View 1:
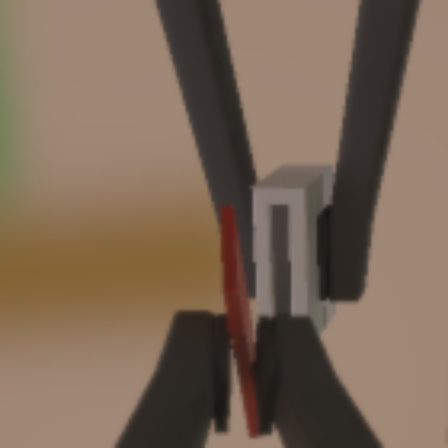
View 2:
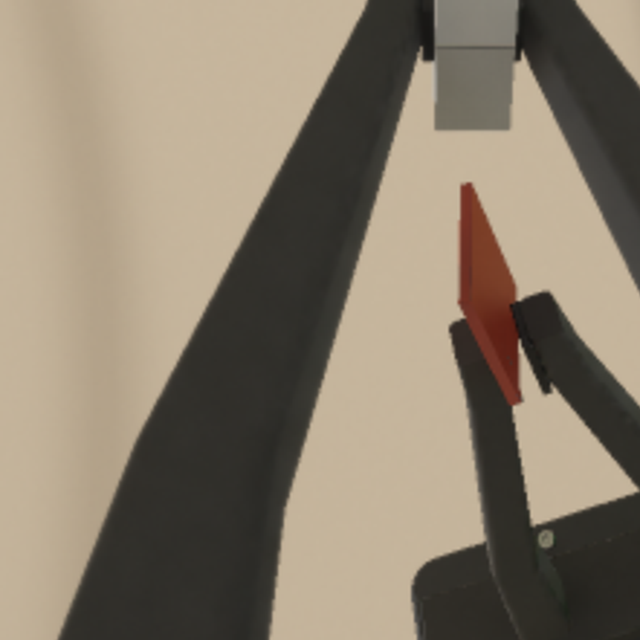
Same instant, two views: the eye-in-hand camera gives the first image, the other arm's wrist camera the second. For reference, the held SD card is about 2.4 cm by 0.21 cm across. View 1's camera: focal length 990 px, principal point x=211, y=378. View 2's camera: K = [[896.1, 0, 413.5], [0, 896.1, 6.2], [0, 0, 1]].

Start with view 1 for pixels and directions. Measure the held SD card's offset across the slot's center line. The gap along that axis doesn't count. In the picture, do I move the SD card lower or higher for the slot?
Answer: Move it lower in the picture.
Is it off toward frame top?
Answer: Yes
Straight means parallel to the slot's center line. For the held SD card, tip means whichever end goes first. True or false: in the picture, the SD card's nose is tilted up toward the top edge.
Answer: True
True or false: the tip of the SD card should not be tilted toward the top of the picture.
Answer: True
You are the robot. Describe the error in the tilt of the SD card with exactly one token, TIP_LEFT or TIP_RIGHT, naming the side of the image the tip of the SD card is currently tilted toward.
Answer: TIP_LEFT
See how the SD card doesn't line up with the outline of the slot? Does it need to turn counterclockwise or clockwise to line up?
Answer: clockwise
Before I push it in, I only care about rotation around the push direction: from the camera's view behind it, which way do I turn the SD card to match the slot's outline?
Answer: Clockwise
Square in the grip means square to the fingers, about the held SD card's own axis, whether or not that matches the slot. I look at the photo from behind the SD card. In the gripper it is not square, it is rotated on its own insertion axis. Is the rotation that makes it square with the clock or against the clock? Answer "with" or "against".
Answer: with
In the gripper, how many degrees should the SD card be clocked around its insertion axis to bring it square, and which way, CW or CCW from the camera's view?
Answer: 13° CW
